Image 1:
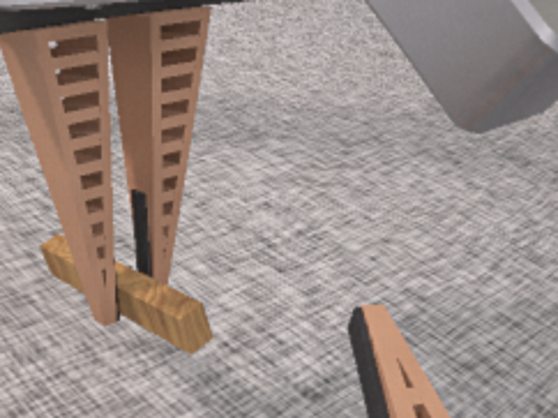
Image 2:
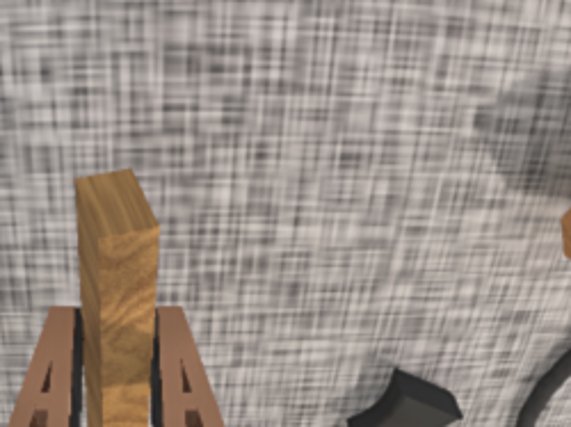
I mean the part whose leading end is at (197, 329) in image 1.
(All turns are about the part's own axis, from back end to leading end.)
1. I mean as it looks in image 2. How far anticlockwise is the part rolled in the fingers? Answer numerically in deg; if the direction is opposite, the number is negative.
+16.5
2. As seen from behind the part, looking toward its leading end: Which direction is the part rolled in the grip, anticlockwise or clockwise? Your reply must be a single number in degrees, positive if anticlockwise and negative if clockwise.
-16.5
